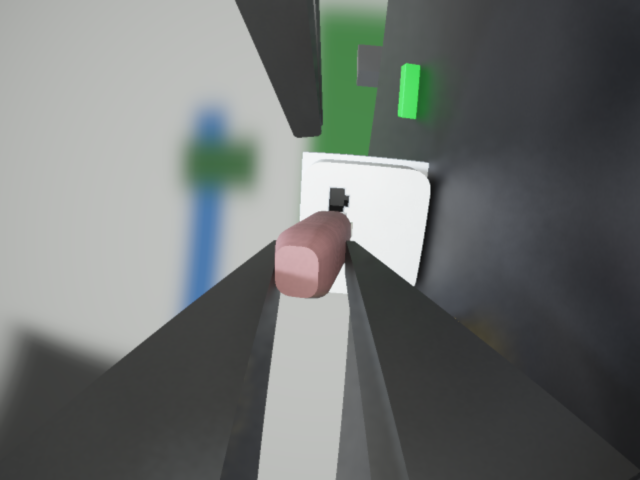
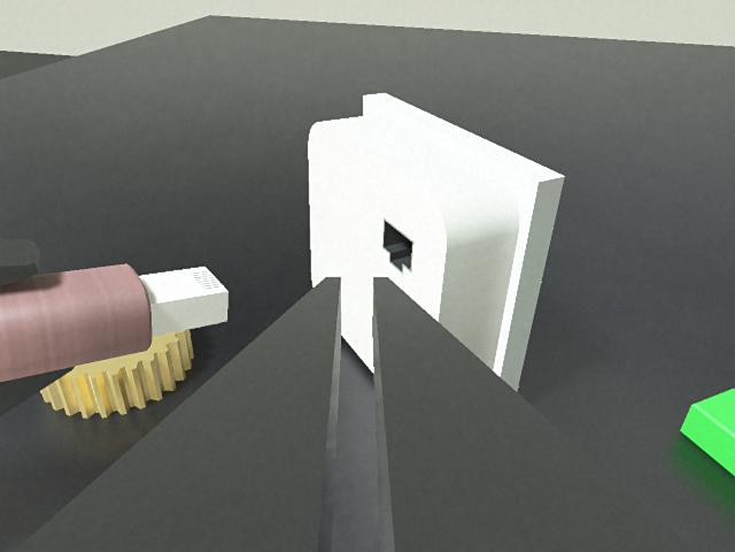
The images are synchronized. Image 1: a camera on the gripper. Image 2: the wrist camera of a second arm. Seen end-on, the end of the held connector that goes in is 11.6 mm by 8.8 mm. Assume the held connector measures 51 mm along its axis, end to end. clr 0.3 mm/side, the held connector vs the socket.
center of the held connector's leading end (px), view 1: [337, 227]
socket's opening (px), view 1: [336, 200]
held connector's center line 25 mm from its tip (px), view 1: [322, 244]
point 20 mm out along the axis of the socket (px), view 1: [335, 210]
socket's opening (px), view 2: [397, 244]
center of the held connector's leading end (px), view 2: [216, 293]
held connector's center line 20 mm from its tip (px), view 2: [110, 311]
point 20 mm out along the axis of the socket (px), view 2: [318, 264]
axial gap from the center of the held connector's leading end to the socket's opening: 42 mm
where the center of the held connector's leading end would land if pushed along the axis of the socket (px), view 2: [395, 248]
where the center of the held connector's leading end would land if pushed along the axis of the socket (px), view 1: [339, 202]
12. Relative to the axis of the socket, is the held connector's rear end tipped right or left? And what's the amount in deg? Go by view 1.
8° left
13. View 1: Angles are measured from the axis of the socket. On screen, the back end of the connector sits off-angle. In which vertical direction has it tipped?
Up
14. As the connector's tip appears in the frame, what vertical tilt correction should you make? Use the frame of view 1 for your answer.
Tip tilted up
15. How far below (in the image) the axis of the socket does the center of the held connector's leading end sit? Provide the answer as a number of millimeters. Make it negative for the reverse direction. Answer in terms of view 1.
+1
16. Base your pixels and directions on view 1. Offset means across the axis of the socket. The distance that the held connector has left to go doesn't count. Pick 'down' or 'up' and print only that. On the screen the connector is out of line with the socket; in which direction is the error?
down
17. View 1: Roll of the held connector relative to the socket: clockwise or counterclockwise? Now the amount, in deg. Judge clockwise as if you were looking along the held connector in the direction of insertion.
3° counterclockwise
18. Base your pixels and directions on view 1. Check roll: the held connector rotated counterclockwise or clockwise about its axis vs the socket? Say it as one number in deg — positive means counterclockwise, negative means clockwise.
+3
